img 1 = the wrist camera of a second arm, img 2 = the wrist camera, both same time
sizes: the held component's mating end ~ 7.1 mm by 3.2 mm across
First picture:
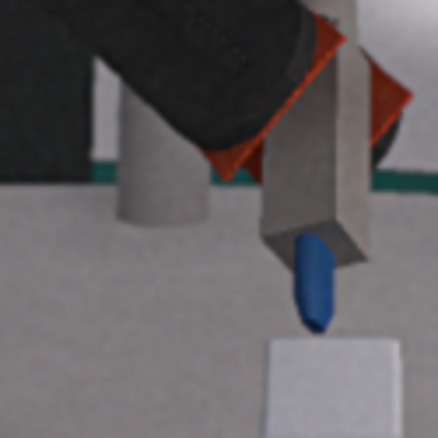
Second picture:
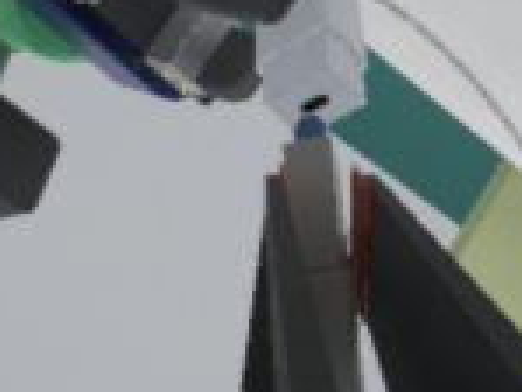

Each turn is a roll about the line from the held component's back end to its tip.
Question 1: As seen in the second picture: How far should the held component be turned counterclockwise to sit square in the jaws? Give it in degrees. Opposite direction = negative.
-16
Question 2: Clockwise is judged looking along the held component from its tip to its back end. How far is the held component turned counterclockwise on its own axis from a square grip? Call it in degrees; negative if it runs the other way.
-16
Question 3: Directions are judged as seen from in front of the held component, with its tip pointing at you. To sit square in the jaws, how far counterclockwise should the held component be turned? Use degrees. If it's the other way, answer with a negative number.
16
